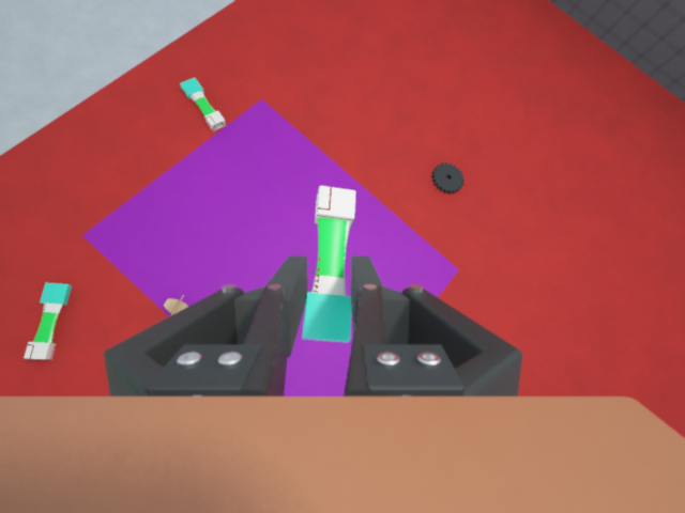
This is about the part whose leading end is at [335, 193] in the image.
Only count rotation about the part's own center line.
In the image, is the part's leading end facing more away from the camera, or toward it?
Away

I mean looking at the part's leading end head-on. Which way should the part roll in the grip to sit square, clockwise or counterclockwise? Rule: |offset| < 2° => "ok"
Clockwise
